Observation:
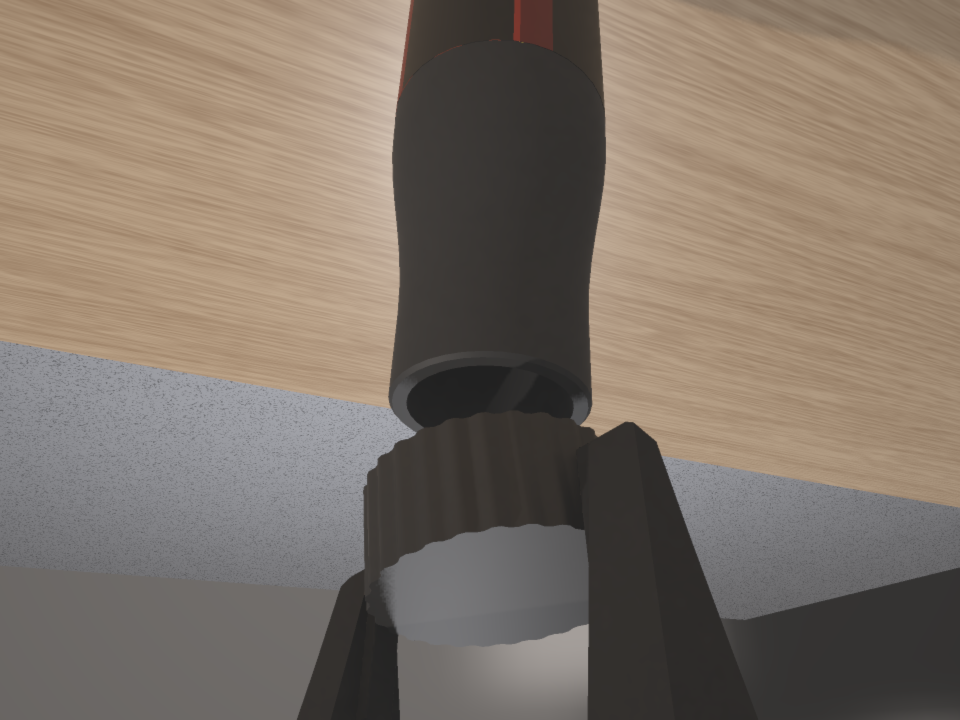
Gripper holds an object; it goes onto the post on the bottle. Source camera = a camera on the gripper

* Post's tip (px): (489, 408)
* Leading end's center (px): (491, 486)
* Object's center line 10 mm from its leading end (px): (500, 556)
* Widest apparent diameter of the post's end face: 196 px
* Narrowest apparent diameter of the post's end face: 93 px
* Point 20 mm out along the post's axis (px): (484, 549)
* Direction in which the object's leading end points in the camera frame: [-0.11, -0.76, 0.64]
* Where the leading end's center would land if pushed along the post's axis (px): (494, 411)
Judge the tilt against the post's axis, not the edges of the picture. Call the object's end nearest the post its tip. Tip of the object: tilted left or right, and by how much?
Left by 8.2°
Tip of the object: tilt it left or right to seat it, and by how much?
Right by 8.2°
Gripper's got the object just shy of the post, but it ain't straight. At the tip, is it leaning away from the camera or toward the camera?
Away
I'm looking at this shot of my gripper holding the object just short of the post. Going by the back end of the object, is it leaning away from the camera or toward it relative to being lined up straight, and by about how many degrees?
Toward the camera, 8.6°
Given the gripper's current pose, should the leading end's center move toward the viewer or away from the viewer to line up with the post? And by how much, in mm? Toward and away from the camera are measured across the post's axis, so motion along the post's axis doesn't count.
0.8 mm toward
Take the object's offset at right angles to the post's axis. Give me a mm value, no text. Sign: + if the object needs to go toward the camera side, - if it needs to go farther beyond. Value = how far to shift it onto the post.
0.8
